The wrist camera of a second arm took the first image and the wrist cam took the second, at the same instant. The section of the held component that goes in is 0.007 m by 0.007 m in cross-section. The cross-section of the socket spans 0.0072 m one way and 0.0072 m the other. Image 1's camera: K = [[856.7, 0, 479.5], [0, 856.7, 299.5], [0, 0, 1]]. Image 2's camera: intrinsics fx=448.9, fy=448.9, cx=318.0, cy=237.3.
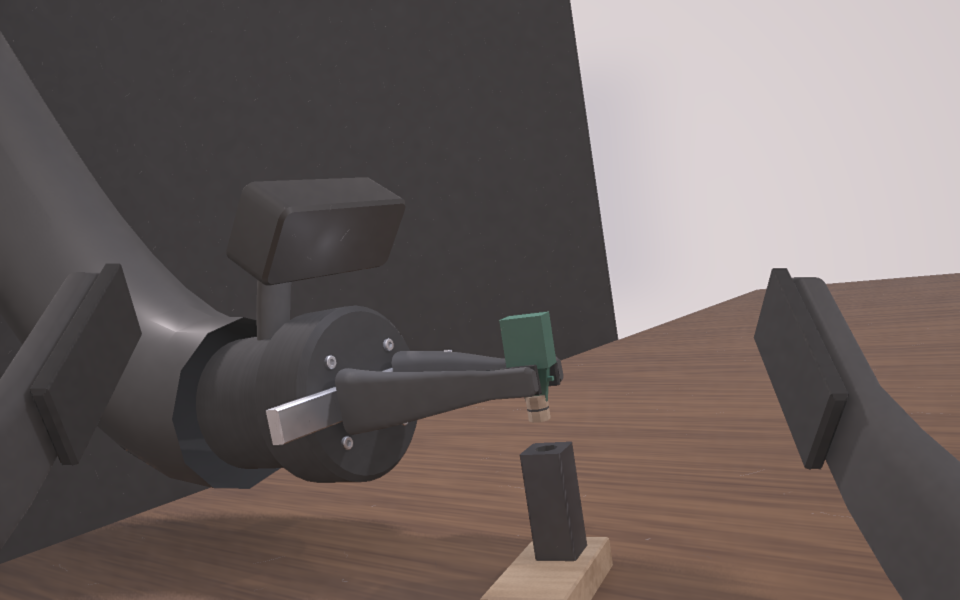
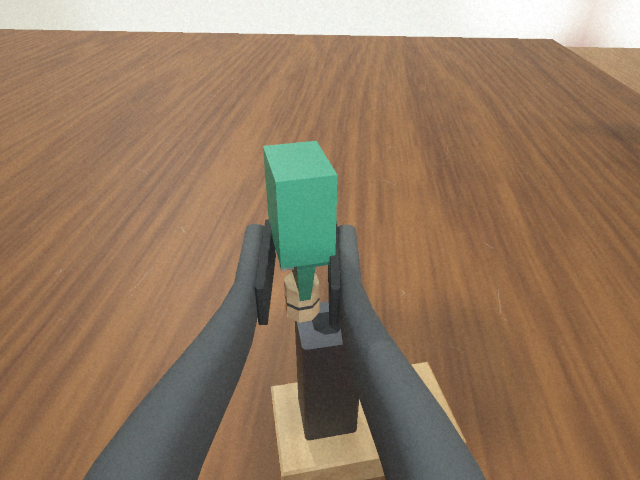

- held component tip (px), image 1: [539, 420]
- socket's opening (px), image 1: [546, 448]
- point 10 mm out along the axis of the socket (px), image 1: [541, 419]
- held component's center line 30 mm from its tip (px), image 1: [527, 334]
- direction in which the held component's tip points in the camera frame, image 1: [0.15, 0.99, 0.07]
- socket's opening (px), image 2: [327, 322]
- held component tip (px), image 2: [302, 311]
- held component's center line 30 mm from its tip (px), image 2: [298, 191]
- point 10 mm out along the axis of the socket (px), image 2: [328, 291]
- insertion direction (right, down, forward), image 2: [0.00, 0.82, 0.57]
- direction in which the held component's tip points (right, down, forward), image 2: [0.00, 0.82, 0.57]
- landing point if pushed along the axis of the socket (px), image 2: [303, 336]
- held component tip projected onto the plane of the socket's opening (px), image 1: [543, 443]
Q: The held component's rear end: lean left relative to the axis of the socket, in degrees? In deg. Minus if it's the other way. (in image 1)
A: 0
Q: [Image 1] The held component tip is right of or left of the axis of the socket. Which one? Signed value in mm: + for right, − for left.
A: -0.7
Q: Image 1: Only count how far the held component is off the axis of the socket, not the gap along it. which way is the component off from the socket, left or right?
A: left
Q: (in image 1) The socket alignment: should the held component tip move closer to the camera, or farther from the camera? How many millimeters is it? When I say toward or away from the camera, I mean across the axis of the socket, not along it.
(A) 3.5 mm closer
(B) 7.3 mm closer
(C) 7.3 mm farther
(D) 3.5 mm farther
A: B
